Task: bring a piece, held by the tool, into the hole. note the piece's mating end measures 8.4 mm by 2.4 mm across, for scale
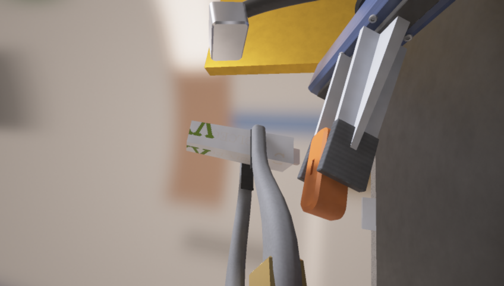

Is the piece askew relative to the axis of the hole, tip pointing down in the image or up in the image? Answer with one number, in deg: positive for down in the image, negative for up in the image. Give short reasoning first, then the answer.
Tip at (298, 157)
50 mm back along its center line: (203, 138)
If it were straight, that would be at (208, 124)
The difference has a component of 15.1 px down in the image
At about 2.02 px/mm, that's 15.1 / 2.02 = 7.5 mm
Its back end leans asin(7.5 / 50) = 9° that way, so its tip points up in the image
=> -9
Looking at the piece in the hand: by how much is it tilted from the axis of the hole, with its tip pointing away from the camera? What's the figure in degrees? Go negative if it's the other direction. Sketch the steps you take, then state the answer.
If it were straight, the piece would be seen about 73° from end-on
It's seen about 66° from end-on
Its back end leans 73 - 66 = 7° closer to the camera, so its tip points farther from the camera
=> 7
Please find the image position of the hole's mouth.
(312, 167)
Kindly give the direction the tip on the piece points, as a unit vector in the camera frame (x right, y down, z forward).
[0.96, 0.19, 0.21]
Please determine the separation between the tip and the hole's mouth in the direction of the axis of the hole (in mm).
8.5 mm
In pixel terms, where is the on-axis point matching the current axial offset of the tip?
(297, 161)
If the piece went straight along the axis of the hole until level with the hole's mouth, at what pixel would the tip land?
(313, 162)
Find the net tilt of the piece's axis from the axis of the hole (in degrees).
11 deg
